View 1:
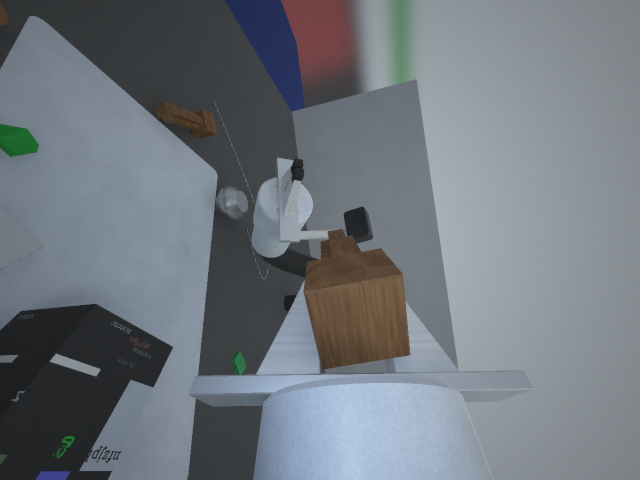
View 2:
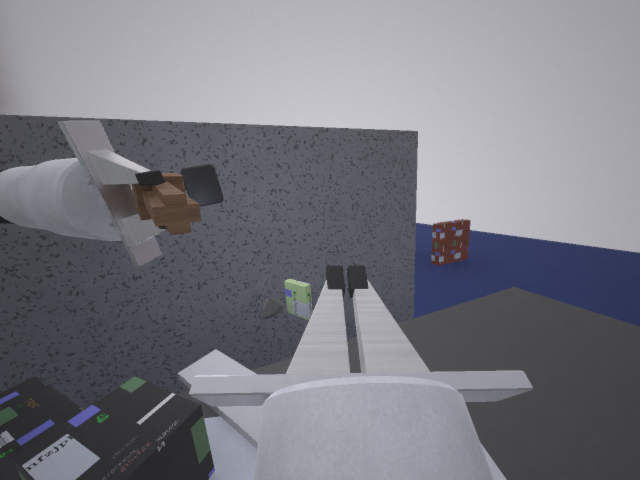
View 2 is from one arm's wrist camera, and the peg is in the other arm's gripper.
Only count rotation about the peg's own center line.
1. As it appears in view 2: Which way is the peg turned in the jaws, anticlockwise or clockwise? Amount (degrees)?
clockwise, 10°
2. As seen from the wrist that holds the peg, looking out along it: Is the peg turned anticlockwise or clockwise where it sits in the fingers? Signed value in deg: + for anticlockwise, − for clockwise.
10
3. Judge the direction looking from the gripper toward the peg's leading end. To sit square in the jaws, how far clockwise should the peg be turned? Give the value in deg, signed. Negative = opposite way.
10
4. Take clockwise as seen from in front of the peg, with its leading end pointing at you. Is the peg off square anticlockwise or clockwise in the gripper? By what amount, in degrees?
clockwise, 10°
